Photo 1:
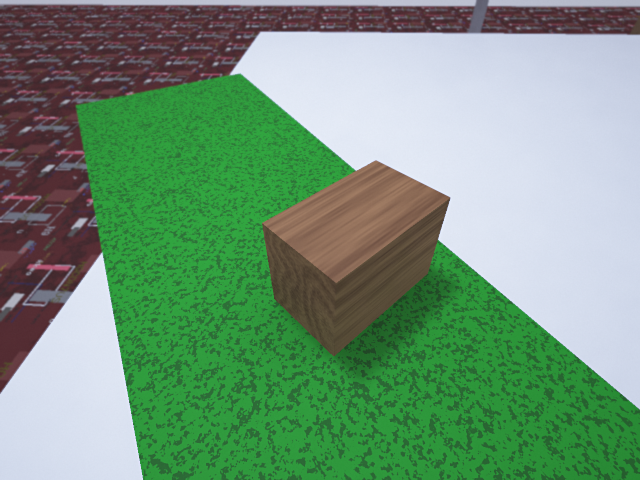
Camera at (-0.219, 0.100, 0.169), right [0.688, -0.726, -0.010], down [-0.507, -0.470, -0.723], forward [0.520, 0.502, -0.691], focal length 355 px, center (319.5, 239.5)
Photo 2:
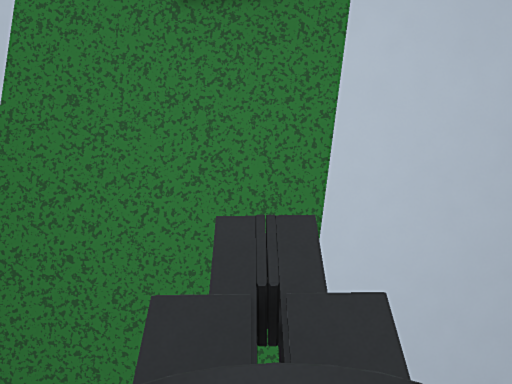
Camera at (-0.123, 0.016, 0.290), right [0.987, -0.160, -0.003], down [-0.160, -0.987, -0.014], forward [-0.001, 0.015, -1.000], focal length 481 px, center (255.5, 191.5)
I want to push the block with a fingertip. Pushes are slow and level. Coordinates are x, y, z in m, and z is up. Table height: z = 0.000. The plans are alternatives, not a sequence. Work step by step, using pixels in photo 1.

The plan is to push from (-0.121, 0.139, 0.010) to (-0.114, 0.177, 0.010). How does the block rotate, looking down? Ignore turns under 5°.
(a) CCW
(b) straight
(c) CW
Center of mass: (356, 251)
Path: (401, 332) to (351, 284)
Looking along the push, its line passes 0.006 m left of the center of mass.
Pushing on the left turns it clockwise.
Answer: c

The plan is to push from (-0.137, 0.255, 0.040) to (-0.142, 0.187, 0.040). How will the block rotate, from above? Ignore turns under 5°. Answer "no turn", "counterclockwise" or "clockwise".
Center of mass: (356, 251)
Path: (227, 204) to (302, 267)
Looking along the push, its line passes 0.035 m right of the center of mass.
Pushing on the right turns it counterclockwise.
Answer: counterclockwise
